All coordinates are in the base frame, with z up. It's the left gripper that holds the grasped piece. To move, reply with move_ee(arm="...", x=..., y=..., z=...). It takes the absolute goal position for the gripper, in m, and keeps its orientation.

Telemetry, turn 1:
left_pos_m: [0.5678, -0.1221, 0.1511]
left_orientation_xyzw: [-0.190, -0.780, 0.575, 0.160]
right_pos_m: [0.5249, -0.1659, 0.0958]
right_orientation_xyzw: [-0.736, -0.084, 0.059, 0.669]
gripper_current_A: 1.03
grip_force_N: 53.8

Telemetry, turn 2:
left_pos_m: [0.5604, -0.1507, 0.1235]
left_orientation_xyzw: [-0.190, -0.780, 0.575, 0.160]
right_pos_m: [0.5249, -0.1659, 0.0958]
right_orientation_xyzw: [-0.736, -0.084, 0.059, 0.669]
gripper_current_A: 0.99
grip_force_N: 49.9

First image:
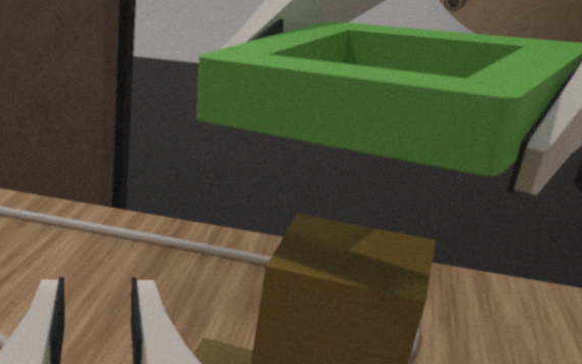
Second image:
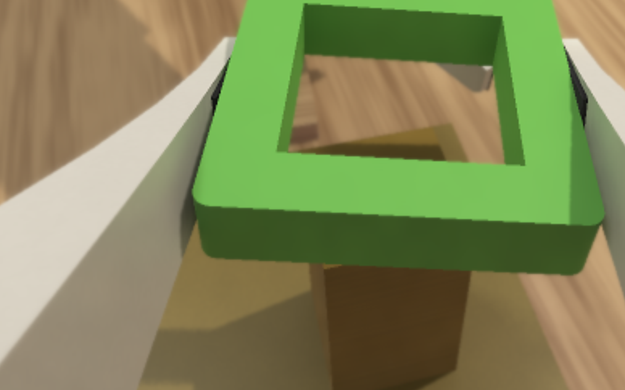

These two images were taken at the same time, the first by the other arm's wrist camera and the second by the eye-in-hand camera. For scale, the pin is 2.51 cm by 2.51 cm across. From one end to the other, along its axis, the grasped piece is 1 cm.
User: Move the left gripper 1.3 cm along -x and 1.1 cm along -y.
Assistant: move_ee(arm="left", x=0.5474, y=-0.1617, z=0.1235)
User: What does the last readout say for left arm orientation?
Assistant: [-0.190, -0.780, 0.575, 0.160]
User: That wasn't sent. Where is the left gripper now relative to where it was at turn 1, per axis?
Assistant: [-0.0074, -0.0286, -0.0276]
